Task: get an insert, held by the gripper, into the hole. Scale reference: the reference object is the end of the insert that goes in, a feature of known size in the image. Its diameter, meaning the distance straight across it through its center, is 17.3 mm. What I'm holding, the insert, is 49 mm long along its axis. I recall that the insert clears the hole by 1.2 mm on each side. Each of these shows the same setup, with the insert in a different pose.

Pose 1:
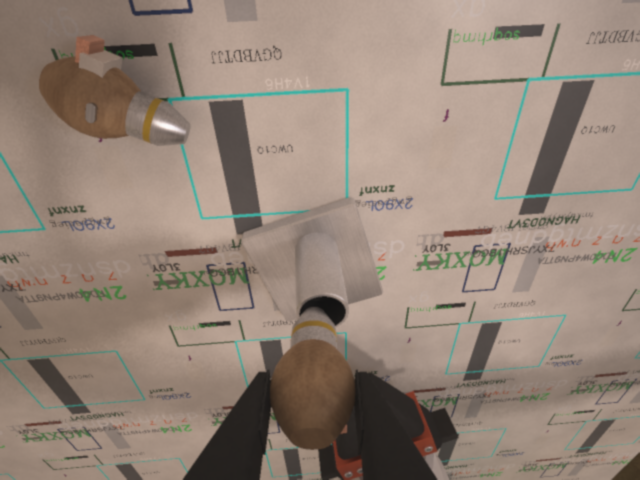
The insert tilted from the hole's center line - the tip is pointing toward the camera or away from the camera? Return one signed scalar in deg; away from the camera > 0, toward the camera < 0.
0.3
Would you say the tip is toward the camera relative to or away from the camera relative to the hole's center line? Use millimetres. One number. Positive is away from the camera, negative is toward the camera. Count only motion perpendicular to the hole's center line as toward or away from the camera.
-2.4
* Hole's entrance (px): (322, 313)
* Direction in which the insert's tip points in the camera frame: [0.00, -0.56, 0.83]

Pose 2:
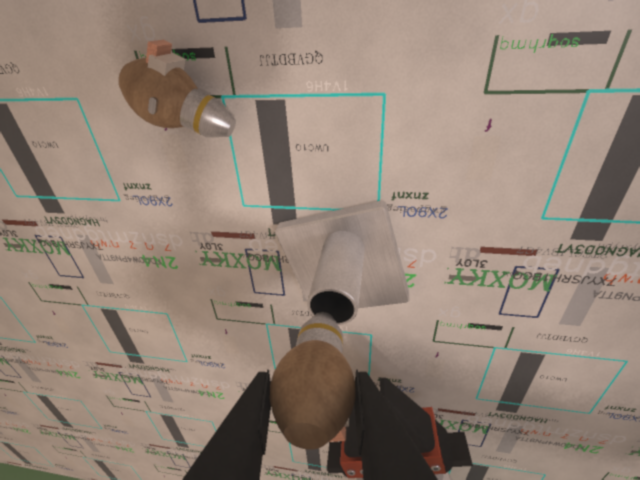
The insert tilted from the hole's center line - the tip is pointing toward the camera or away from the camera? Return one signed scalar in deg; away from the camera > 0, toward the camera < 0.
5.7
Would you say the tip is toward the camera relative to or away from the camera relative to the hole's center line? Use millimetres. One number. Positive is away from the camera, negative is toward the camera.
-1.3
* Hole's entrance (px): (331, 307)
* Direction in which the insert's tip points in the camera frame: [0.11, -0.48, 0.87]

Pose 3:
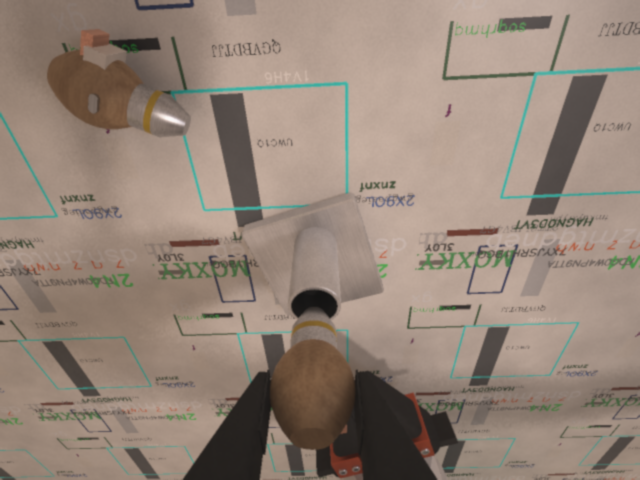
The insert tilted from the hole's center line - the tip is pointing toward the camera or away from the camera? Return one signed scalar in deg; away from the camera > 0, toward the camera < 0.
0.0
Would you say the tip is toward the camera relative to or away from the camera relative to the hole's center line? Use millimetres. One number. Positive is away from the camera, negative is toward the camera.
0.0
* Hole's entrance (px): (314, 306)
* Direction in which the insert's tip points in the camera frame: [0.00, -0.56, 0.83]

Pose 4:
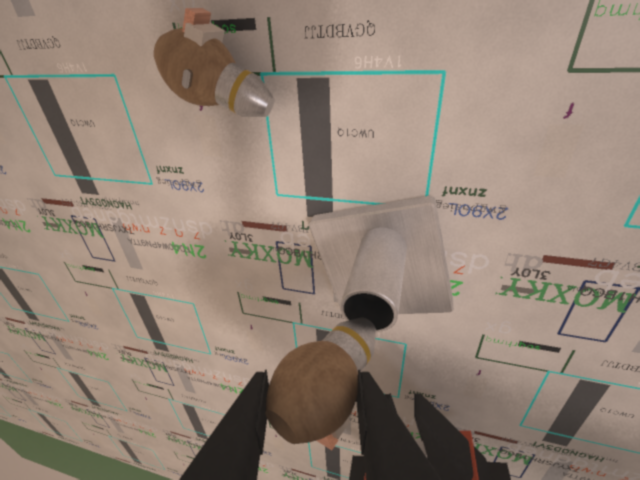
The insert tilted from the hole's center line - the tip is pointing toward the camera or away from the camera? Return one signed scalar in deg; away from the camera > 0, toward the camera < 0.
-2.1
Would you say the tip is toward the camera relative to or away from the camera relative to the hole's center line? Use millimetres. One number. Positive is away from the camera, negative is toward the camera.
6.0
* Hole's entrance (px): (368, 312)
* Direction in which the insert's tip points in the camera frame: [0.61, -0.45, 0.65]

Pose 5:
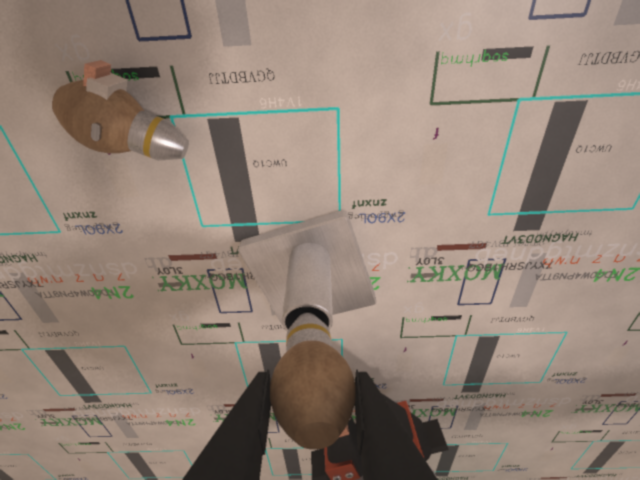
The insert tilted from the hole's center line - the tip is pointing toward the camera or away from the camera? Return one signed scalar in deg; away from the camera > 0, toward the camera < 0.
6.5
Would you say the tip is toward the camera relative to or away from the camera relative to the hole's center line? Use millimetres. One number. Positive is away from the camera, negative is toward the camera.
-6.8
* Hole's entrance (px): (307, 322)
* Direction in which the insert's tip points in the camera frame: [-0.09, -0.46, 0.88]
